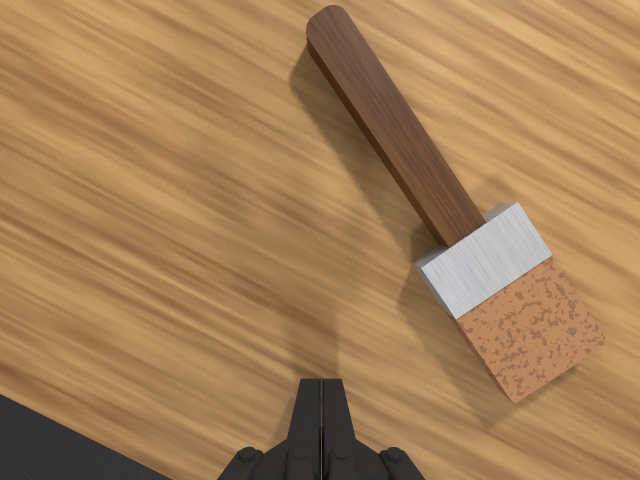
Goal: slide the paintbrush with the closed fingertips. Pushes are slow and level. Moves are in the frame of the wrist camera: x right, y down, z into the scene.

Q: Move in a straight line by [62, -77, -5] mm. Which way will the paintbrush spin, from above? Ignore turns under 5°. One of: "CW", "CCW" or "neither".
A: neither
